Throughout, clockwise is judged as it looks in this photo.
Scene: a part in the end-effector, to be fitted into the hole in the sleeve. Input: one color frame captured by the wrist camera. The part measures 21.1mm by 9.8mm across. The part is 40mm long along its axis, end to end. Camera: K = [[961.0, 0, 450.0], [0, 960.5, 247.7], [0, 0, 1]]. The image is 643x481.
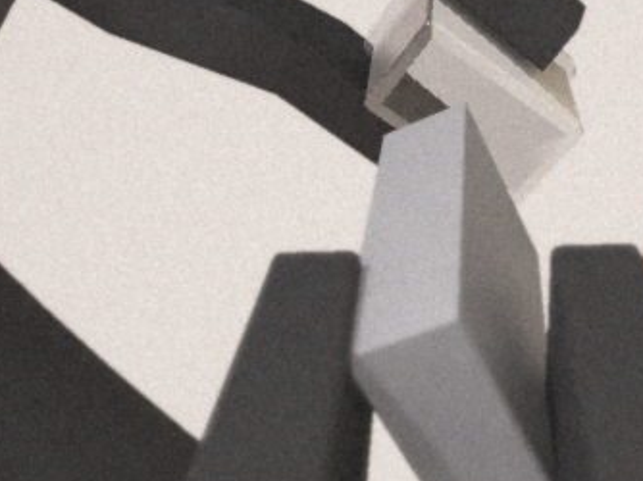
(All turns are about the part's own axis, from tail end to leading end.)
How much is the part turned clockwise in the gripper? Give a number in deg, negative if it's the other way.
-23.1
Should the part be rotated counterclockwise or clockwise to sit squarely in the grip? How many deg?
23.1 degrees clockwise
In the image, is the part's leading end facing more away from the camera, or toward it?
Away
